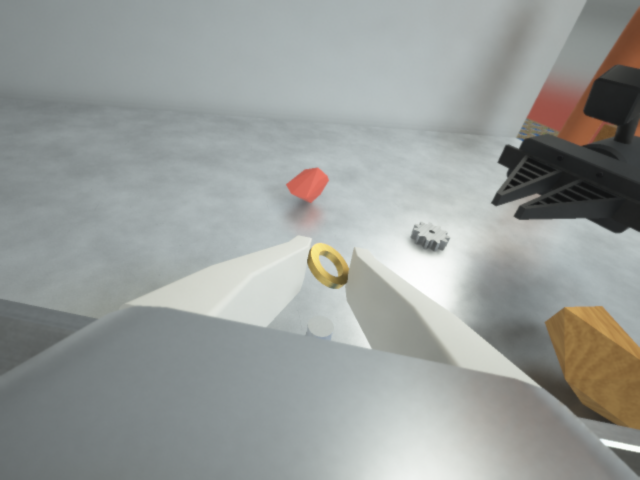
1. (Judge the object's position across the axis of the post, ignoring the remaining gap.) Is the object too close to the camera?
No.
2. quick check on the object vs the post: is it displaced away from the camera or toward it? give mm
away from the camera, 11.5 mm
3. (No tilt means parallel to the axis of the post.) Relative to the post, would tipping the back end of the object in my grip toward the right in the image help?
No
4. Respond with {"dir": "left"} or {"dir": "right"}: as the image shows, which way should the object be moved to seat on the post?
{"dir": "right"}
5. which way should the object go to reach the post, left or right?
right
